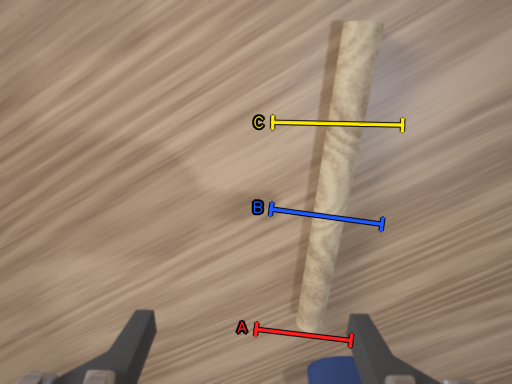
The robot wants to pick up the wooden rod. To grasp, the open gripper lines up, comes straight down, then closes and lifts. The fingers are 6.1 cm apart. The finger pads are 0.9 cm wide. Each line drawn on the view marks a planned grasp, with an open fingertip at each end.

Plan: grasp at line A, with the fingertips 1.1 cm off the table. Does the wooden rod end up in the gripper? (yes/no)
no
